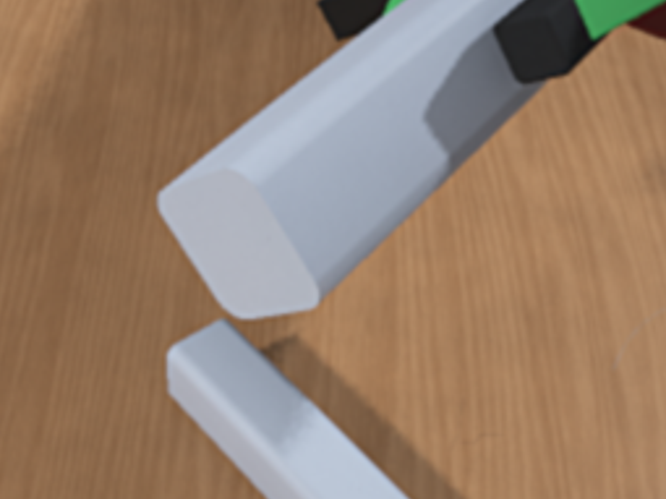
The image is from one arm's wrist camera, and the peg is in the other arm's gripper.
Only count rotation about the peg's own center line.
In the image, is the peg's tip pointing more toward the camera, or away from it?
toward

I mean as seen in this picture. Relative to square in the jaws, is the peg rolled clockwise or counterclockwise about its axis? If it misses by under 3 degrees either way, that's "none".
counterclockwise

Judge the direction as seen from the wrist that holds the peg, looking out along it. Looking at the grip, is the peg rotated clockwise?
yes

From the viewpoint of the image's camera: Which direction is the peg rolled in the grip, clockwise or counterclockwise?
counterclockwise
